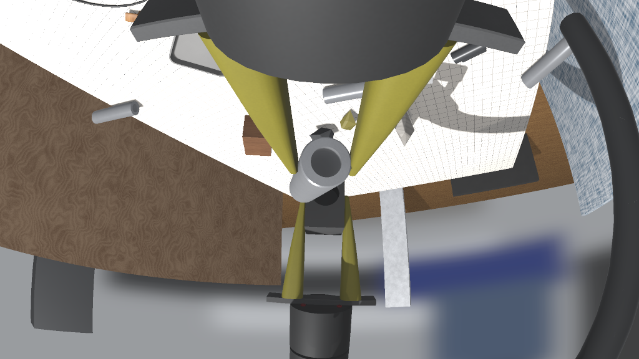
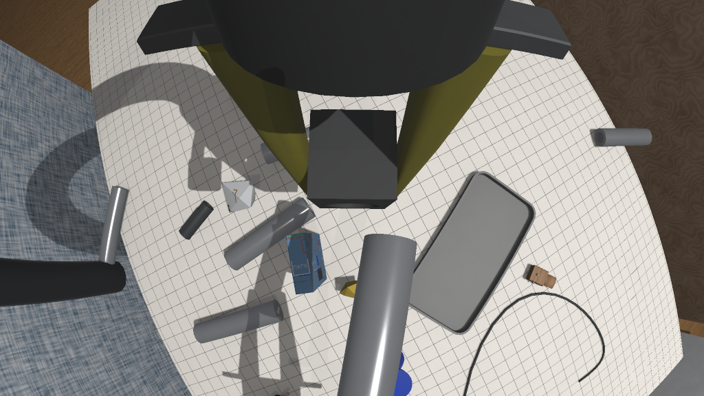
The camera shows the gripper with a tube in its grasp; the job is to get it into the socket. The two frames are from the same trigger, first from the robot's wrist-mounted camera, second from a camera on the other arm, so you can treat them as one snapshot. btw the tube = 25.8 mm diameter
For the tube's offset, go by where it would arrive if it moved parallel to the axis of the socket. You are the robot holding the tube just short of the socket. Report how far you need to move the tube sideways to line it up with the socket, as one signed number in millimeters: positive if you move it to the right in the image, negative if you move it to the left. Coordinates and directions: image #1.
+18.8 mm
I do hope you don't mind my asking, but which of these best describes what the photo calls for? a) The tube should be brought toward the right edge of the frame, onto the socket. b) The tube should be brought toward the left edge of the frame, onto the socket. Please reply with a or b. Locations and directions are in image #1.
a
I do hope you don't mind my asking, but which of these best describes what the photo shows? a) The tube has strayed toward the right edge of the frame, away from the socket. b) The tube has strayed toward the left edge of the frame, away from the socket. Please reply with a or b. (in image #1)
b
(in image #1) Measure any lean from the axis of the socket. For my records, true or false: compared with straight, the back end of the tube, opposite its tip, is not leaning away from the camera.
True
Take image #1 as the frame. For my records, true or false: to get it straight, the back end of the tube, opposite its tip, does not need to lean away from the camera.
False
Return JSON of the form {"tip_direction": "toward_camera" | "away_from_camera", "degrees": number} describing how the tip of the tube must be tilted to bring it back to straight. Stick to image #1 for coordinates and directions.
{"tip_direction": "toward_camera", "degrees": 13}
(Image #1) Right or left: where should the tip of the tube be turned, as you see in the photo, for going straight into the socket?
right
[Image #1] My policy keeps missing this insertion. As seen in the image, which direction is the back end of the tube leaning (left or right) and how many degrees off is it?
Right, 8 degrees
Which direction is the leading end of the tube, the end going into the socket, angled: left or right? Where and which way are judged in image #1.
left
